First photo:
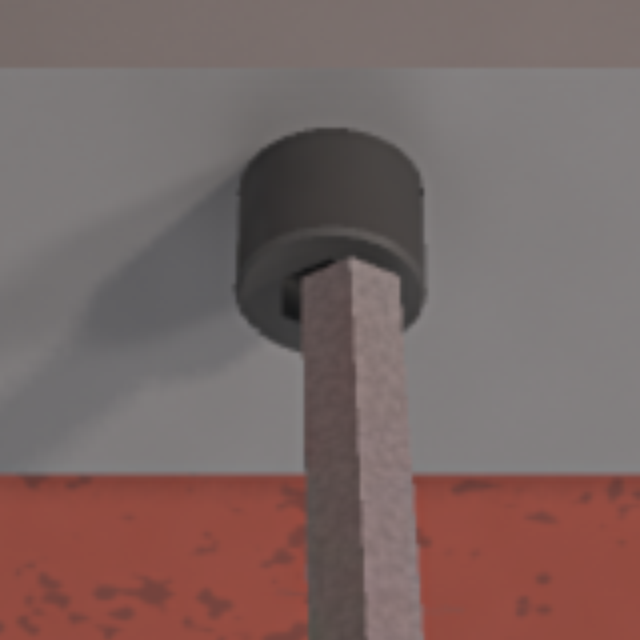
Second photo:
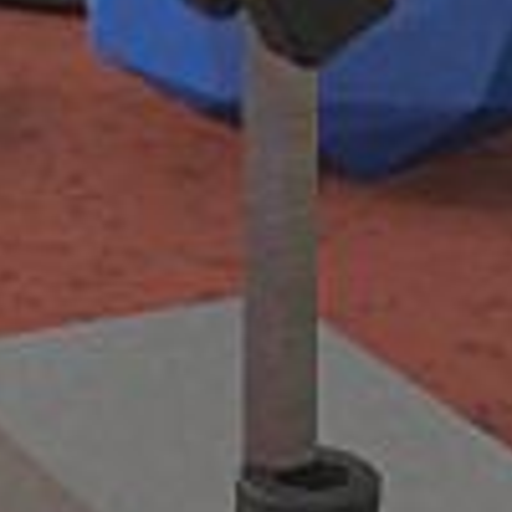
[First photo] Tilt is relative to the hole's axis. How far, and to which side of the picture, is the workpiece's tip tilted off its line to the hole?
2° to the left

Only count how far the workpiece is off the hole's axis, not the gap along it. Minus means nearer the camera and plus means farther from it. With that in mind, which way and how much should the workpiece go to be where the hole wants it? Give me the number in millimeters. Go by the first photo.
+2 mm

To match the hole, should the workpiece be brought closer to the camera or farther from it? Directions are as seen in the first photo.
Farther

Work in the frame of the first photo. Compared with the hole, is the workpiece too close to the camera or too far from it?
Too close

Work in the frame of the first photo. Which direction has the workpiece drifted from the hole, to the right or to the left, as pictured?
It has drifted to the right.

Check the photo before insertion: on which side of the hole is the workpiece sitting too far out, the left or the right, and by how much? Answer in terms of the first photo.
The right, 1 mm

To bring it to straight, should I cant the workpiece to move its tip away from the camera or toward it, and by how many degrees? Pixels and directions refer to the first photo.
Tip toward the camera, 3°

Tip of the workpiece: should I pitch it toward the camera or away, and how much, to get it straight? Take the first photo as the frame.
Toward, 3°

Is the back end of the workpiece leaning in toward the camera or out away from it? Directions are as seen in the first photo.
toward
